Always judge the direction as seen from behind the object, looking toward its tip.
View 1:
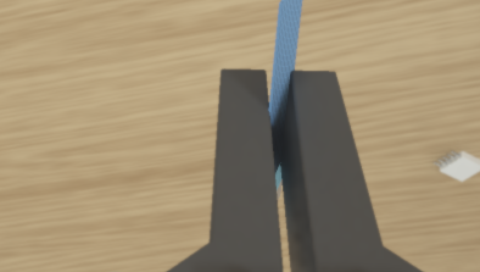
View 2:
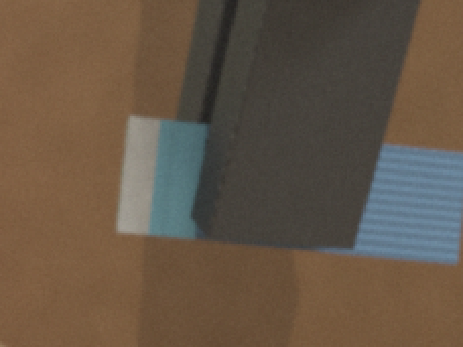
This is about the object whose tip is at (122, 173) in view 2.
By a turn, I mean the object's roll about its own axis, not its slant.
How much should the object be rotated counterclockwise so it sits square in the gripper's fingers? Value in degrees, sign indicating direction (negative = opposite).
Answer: 19
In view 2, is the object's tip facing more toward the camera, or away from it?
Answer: Toward
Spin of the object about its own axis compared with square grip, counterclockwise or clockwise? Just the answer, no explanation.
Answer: Clockwise
